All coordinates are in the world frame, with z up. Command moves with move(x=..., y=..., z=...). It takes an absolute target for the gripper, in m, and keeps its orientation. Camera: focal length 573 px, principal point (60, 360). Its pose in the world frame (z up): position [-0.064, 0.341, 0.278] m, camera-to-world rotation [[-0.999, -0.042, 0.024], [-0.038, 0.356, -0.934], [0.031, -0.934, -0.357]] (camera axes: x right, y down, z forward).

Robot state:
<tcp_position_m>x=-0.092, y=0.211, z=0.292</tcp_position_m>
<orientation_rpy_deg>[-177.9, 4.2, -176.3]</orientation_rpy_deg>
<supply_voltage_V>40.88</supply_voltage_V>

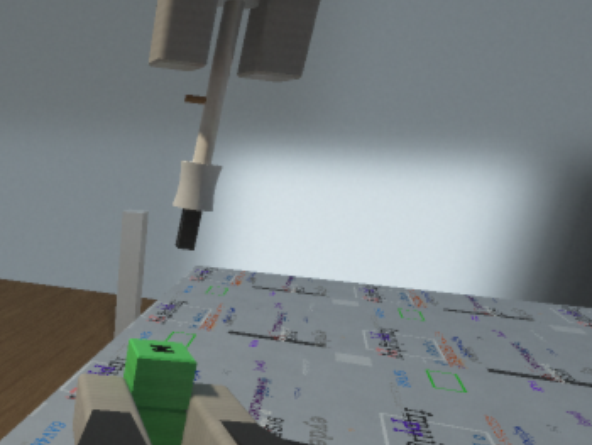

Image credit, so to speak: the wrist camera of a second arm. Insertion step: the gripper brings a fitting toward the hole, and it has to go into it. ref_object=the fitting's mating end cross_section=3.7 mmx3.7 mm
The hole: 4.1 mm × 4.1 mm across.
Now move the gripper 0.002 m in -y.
move(x=-0.092, y=0.209, z=0.292)
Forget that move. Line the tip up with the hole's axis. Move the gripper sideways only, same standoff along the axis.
move(x=-0.086, y=0.236, z=0.293)
